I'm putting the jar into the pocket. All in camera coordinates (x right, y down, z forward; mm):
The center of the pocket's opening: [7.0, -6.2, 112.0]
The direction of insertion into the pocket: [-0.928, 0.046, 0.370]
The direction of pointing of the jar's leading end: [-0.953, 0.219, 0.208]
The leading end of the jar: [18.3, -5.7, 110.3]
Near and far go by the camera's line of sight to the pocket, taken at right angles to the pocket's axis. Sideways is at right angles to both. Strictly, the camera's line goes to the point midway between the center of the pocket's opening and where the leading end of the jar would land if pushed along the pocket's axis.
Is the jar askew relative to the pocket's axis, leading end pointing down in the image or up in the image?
Down

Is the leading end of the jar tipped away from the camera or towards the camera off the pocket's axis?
Towards

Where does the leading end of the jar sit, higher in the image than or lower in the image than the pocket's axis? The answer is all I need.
Lower

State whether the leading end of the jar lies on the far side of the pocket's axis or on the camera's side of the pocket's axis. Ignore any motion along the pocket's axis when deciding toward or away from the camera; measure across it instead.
Far side
